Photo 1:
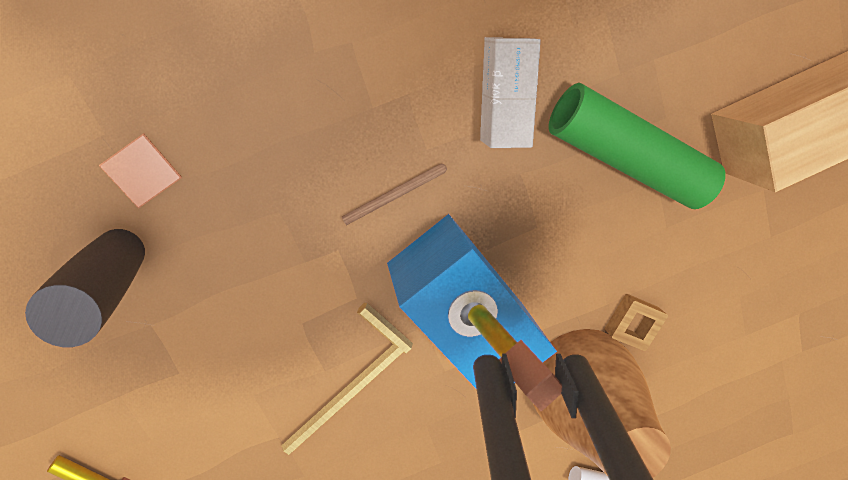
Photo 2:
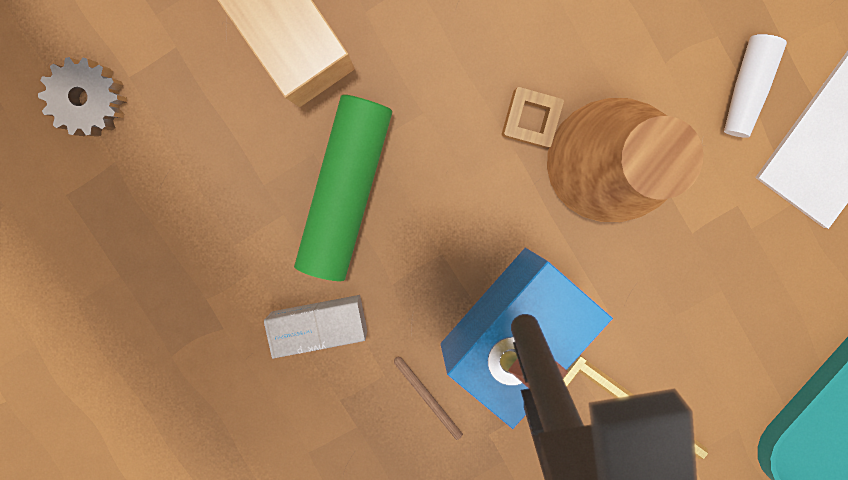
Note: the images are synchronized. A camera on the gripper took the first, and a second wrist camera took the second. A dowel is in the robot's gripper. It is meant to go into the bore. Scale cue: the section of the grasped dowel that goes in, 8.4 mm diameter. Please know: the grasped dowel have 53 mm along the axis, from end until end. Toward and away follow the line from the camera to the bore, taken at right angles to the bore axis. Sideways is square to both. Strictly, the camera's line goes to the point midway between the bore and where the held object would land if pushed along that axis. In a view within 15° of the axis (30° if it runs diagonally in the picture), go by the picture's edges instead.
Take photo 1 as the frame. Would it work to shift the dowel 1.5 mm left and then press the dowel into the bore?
No. Tilt the dowel's rear end 8.8° left and 10.3° closer to the camera, pivoting on its tip. Then make that move, and guide it straight in.
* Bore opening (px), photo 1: [473, 314]
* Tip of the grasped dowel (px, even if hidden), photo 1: [476, 313]
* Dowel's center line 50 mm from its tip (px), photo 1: [542, 388]
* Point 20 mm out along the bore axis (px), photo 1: [485, 338]
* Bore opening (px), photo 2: [512, 361]
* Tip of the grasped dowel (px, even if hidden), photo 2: [509, 361]
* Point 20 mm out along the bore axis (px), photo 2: [522, 377]
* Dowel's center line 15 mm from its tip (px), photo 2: [518, 364]
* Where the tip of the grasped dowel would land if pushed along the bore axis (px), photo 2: [508, 359]
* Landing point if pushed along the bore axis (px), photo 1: [475, 311]

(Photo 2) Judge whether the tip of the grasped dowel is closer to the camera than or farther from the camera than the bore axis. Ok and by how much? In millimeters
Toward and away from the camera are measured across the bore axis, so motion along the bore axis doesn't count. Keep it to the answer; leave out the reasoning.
Closer, 1.4 mm

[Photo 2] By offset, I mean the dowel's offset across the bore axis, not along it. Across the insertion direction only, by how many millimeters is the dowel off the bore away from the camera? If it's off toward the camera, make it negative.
-1.4 mm
